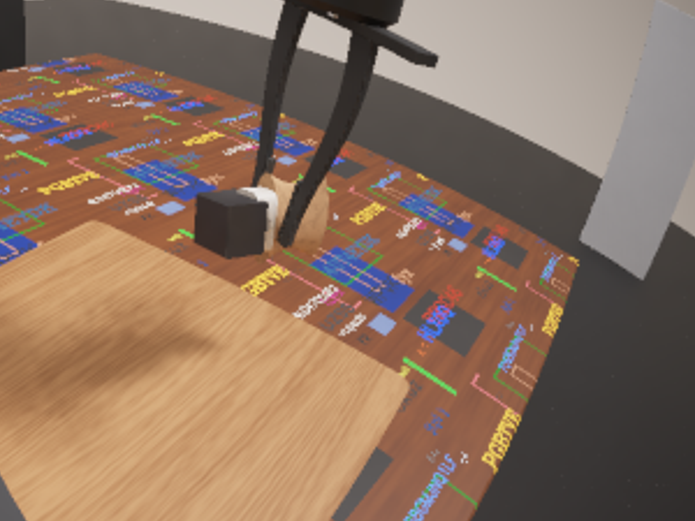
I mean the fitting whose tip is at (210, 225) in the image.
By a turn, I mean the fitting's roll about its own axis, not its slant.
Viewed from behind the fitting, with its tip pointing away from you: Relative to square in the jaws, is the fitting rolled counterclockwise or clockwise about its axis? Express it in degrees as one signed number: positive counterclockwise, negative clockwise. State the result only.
-17

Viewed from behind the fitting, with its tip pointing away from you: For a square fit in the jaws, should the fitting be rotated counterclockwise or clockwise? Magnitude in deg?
Counterclockwise, 17°

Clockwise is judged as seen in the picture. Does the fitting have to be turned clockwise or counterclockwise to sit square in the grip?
Clockwise
